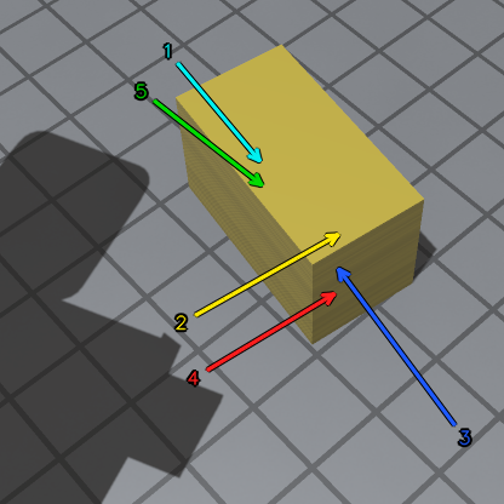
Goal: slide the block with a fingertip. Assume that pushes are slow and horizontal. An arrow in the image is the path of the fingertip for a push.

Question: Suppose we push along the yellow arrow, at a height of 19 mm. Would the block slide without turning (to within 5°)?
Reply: No
